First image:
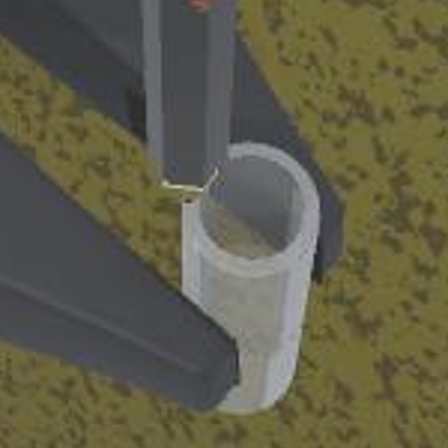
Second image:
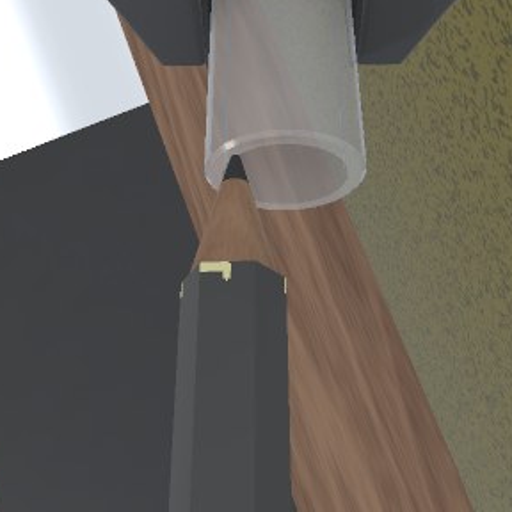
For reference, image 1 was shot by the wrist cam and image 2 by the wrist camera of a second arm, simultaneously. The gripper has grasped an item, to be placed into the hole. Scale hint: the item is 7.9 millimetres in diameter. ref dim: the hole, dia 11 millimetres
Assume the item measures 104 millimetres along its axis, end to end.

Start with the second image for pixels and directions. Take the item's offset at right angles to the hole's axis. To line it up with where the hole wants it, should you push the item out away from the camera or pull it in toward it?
Push out
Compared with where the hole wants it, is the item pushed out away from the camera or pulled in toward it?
Pulled in
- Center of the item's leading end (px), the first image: [187, 199]
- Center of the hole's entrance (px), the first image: [251, 206]
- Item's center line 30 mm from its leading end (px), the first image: [188, 55]
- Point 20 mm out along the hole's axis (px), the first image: [258, 116]
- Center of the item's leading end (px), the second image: [235, 157]
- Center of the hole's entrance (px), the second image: [285, 175]
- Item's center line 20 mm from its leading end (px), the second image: [231, 419]
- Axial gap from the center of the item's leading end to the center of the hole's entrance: 1.0 mm
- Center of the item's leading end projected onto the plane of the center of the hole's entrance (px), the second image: [235, 146]
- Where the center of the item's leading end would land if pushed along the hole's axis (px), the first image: [187, 203]
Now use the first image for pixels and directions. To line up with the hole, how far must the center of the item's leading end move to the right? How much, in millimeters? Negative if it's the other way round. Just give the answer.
6.6
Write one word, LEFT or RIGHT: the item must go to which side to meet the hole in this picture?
RIGHT
